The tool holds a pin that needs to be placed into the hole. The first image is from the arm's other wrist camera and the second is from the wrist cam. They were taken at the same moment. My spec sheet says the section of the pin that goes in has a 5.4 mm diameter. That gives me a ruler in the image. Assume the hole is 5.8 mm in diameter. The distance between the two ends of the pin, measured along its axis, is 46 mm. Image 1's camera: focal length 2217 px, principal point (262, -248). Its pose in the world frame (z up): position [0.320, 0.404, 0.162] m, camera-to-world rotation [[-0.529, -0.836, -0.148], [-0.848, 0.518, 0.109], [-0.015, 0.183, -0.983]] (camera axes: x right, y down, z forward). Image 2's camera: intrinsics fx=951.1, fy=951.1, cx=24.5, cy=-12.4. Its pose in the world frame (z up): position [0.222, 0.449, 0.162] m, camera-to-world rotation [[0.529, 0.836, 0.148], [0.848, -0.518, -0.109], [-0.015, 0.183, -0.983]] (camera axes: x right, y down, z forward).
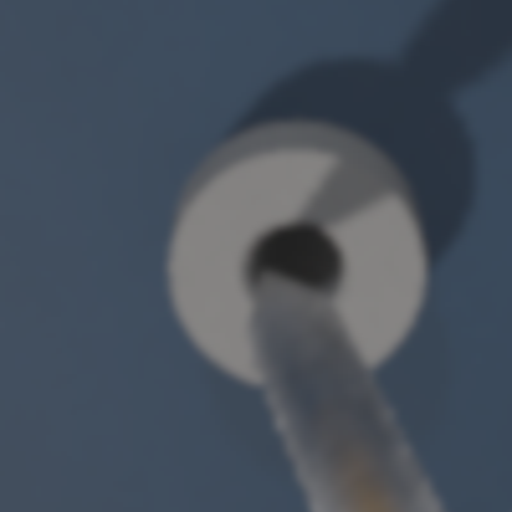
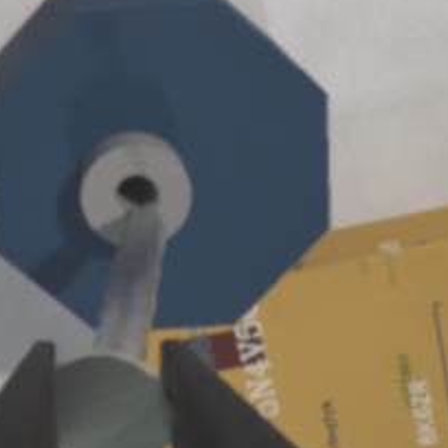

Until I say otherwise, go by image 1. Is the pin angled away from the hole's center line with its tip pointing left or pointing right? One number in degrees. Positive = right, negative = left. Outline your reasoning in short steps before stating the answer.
Tip at (267, 276)
20 mm back along its center line: (340, 434)
If it were straight, that would be at (262, 443)
The difference has a component of 78.6 px right
At about 20.03 px/mm, that's 78.6 / 20.03 = 3.9 mm
Its back end leans asin(3.9 / 20) = 11° that way, so its tip points left
Answer: -11
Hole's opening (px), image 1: (297, 271)
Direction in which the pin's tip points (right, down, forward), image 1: [-0.18, -0.16, 0.97]
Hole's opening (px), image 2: (136, 196)
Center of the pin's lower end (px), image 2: (150, 203)
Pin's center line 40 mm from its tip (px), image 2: (114, 374)
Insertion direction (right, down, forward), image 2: [0.01, -0.18, 0.98]
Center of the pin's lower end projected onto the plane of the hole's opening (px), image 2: (148, 199)
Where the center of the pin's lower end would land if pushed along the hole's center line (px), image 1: (267, 265)
